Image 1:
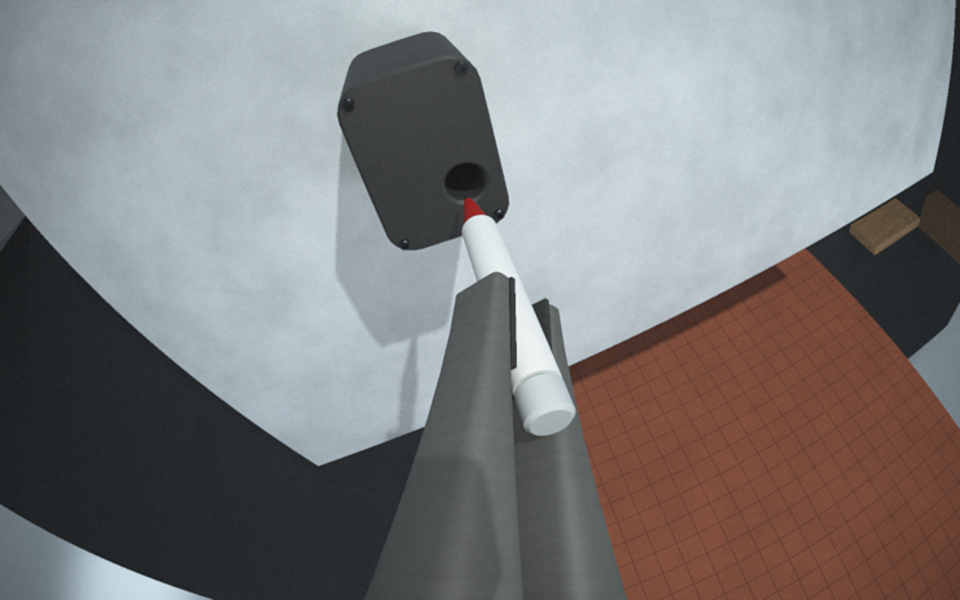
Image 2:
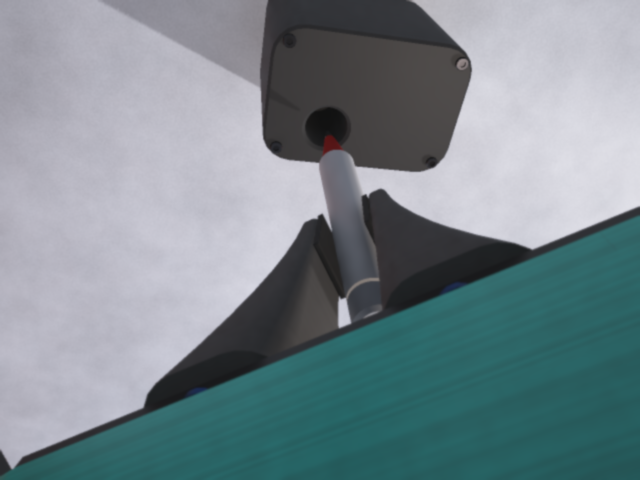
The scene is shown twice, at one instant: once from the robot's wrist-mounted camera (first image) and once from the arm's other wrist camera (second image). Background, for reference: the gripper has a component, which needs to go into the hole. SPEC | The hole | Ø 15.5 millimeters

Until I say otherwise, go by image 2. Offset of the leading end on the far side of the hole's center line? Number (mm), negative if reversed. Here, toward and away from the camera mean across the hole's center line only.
-1.6
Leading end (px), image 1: (465, 193)
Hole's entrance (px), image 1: (465, 183)
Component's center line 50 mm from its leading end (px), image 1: (498, 281)
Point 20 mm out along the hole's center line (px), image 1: (476, 210)
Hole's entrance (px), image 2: (326, 128)
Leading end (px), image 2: (327, 132)
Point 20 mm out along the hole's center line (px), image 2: (333, 154)
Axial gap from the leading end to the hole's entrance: 6.1 mm
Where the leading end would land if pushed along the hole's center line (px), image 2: (325, 124)
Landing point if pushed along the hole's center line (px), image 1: (462, 186)
